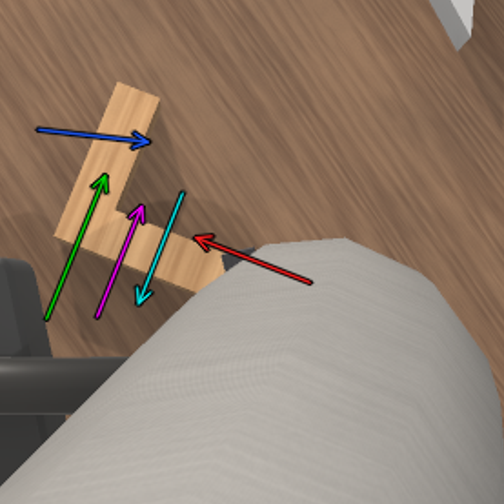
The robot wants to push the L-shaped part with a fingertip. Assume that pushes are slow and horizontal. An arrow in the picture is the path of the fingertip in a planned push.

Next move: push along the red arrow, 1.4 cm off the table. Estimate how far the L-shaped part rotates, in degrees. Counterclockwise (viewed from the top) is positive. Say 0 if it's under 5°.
0
